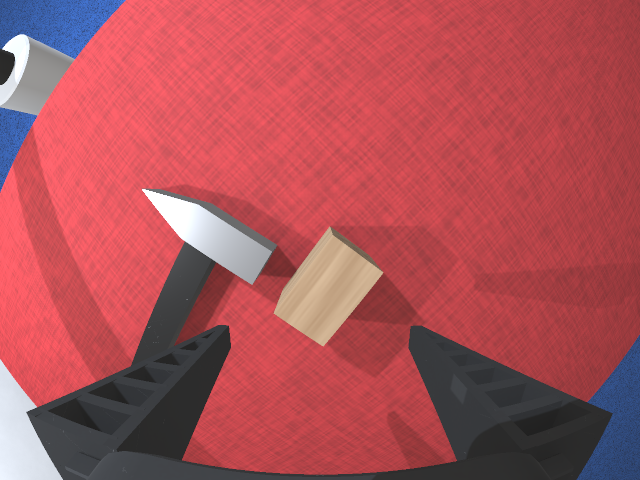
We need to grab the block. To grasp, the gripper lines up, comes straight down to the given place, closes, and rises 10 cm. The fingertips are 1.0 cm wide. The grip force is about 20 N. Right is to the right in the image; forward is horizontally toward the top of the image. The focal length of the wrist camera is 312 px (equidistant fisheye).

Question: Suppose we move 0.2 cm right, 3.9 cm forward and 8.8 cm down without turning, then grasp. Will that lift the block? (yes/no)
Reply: no

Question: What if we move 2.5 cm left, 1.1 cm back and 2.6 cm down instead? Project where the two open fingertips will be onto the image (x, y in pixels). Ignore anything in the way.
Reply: [199, 330] and [343, 335]

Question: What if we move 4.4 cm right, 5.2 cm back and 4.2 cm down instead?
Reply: [332, 385] and [450, 377]

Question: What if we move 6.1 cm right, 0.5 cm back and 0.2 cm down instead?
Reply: [375, 347] and [522, 333]

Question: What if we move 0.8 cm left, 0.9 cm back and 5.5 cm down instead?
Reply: [243, 309] and [369, 311]

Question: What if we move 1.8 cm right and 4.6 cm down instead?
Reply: [285, 301] and [418, 299]

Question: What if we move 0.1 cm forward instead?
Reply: [229, 333] and [409, 333]

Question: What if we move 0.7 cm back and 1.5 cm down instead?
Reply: [240, 336] and [399, 336]

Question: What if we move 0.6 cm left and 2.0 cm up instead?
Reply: [200, 357] and [407, 361]
